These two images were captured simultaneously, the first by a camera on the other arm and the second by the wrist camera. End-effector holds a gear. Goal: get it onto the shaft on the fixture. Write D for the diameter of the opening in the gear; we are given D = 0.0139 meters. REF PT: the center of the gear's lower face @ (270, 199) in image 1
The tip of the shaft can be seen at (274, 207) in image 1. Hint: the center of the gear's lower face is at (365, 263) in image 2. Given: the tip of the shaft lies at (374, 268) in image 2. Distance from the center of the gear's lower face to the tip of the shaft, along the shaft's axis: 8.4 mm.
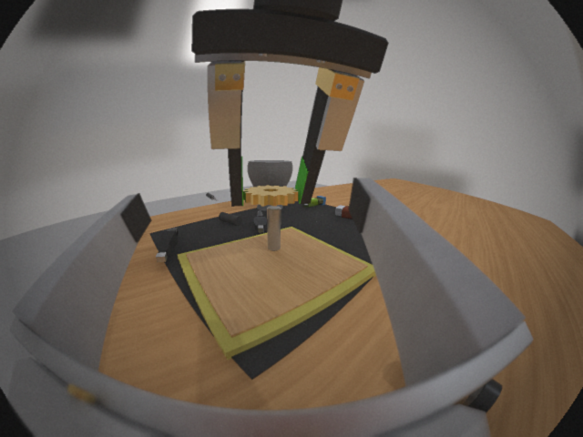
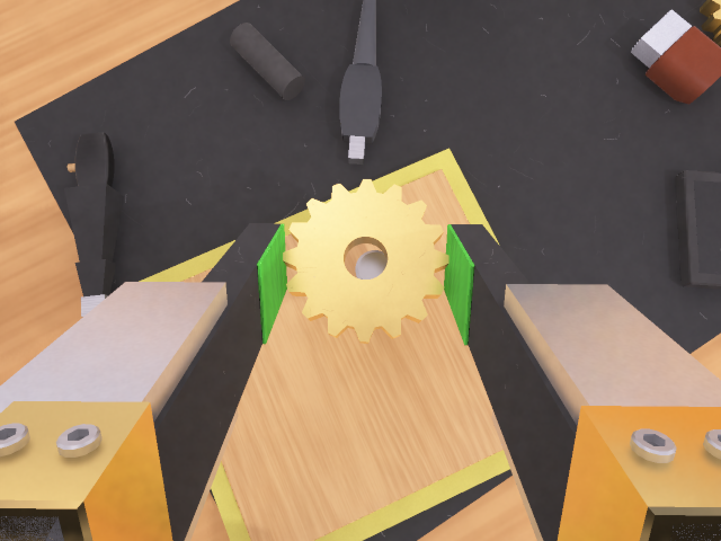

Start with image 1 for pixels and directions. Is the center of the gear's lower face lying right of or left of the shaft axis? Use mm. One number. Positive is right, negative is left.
-3.2

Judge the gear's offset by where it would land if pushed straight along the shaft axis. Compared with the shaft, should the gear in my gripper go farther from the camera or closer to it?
It should go farther from the camera.

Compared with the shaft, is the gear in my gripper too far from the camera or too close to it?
It's too close to the camera.

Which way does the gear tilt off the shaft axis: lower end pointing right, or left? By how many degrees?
0°

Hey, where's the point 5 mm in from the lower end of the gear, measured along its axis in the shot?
(270, 193)

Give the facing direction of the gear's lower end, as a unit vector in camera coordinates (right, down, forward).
[-0.03, 0.95, 0.32]

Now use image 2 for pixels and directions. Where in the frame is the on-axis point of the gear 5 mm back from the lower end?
(365, 260)

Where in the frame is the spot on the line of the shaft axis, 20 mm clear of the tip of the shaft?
(376, 255)

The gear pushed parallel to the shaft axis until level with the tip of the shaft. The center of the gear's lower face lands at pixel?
(365, 269)

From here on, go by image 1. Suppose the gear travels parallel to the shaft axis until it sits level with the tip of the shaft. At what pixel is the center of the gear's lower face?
(270, 207)

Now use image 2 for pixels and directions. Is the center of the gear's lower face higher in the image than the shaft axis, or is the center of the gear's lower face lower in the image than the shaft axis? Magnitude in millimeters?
Lower, 0.2 mm
